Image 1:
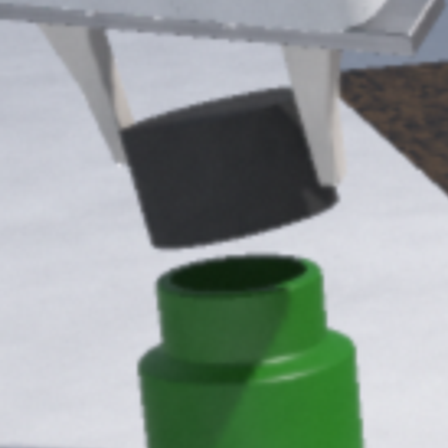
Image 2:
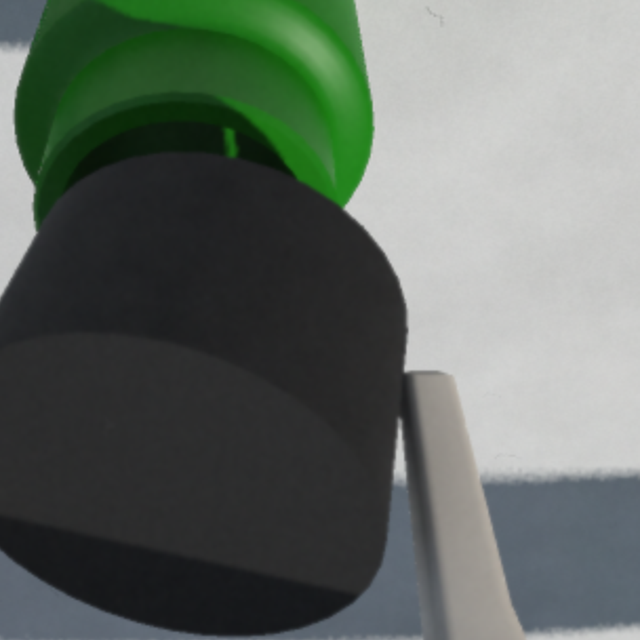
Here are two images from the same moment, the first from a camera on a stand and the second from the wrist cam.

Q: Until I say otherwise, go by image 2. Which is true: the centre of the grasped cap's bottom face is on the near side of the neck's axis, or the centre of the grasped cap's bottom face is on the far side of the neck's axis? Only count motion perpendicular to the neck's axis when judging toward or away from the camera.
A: far side

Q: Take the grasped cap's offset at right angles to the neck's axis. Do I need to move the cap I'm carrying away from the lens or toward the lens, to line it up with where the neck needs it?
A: I need to move it toward the lens.

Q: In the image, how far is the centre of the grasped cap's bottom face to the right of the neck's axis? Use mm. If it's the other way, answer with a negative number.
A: 4.2

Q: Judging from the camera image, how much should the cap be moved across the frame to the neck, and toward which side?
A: 4.2 mm toward the left

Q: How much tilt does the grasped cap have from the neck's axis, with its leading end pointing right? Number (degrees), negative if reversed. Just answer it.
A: 11

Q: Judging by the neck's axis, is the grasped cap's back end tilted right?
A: no

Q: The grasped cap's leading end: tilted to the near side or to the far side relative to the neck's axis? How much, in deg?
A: near side, 1°
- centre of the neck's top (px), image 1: [238, 273]
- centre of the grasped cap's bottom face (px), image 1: [246, 222]
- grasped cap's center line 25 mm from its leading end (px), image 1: [217, 120]
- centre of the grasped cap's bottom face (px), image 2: [213, 308]
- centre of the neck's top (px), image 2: [184, 226]
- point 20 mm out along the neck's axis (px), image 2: [175, 339]
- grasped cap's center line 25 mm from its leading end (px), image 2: [158, 480]
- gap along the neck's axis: 13.1 mm
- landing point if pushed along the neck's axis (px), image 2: [216, 237]
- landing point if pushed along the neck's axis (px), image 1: [251, 276]

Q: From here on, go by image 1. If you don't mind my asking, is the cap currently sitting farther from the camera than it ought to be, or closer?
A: closer

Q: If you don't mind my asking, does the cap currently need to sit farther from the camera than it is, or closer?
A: farther
